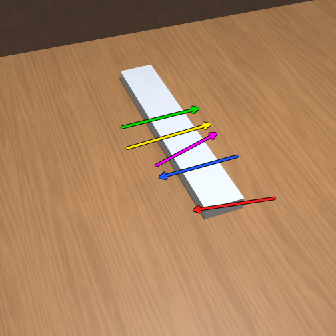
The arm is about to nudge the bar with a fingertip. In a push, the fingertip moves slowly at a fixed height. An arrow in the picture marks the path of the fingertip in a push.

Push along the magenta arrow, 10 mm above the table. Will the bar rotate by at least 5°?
Yes

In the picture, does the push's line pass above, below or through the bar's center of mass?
Below it
